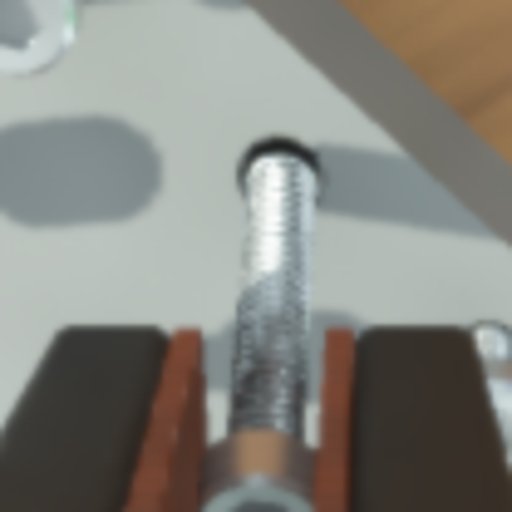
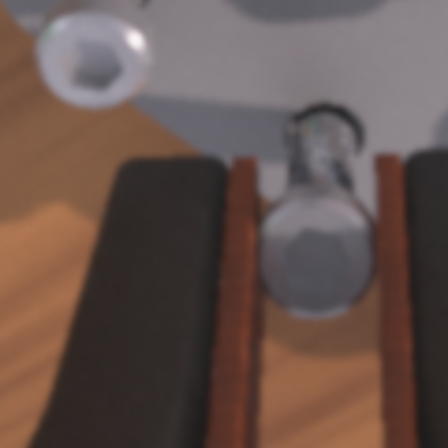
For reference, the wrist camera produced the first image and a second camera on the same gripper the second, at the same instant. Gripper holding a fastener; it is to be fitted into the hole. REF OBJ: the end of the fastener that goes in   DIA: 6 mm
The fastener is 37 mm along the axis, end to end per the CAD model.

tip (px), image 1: [282, 181]
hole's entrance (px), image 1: [281, 177]
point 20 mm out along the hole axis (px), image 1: [267, 269]
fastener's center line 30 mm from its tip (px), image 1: [264, 450]
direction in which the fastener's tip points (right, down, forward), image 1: [-0.01, -0.80, 0.60]
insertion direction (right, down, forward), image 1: [-0.02, -0.54, 0.84]
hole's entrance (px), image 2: [324, 136]
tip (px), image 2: [323, 144]
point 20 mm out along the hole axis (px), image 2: [323, 268]
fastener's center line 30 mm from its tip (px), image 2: [317, 235]
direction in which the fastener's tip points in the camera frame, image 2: [-0.02, -0.24, 0.97]
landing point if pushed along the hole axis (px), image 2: [323, 137]
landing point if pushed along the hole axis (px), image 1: [282, 176]
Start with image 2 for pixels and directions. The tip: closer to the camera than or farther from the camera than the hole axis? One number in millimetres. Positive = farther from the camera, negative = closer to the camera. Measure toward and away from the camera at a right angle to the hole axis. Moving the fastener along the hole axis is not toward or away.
0.1
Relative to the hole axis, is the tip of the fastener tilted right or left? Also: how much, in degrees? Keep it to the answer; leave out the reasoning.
right, 0.7°
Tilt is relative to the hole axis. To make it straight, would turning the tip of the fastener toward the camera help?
Yes
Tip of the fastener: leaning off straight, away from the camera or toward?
Away
